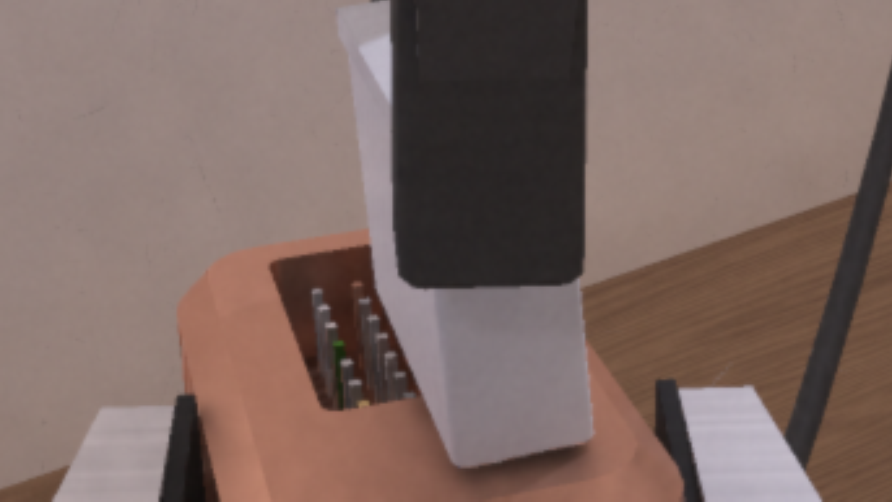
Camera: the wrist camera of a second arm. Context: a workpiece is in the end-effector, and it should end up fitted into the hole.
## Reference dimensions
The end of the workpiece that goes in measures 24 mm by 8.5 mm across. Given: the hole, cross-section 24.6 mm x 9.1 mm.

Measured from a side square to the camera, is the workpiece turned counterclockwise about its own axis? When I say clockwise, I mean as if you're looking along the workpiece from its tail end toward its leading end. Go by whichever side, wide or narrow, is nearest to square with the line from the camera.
yes
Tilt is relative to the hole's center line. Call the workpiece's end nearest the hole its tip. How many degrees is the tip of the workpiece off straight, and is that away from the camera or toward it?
3°, away from the camera
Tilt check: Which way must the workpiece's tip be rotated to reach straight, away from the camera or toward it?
The tip must be rotated 3° toward the camera.
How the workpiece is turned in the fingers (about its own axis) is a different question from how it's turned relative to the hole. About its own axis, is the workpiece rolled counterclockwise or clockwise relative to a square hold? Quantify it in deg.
counterclockwise, 9 degrees
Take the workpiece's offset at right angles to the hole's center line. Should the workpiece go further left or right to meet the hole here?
left
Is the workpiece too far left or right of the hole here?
right
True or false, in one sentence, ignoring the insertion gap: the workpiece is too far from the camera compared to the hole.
False, it is not too far from the camera.
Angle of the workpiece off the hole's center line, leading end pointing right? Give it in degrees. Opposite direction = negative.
1
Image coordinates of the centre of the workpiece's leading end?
(476, 358)
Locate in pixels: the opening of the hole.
(358, 319)
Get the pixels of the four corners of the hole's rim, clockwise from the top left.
(266, 261), (387, 241), (466, 388), (323, 414)
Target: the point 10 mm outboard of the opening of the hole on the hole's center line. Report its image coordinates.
(345, 180)
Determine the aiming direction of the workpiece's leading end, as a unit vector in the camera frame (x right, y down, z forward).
[0.11, 0.97, 0.23]
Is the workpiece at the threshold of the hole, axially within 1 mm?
yes
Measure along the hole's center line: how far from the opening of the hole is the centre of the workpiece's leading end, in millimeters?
0.9 mm
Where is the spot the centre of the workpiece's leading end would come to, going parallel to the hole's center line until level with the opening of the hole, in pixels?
(477, 371)
